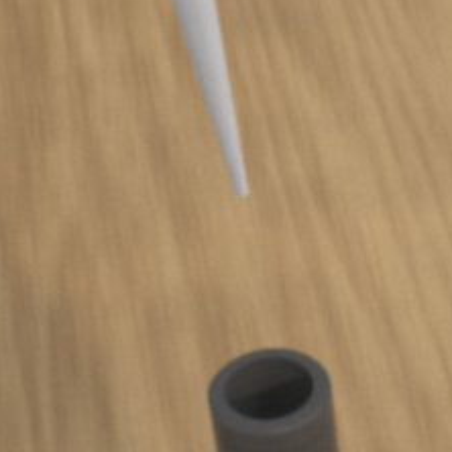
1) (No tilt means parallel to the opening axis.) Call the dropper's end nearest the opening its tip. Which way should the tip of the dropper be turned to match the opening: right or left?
Left
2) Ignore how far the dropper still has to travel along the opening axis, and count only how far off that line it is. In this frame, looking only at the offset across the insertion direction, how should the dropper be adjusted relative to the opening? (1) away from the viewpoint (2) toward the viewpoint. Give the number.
2
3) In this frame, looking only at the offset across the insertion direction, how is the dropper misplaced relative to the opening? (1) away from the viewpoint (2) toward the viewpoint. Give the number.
1
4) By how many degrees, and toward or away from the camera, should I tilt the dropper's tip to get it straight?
2 degrees, away from the camera.
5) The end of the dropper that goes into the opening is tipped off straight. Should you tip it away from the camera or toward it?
away
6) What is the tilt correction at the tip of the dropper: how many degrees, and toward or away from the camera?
2° away from the camera
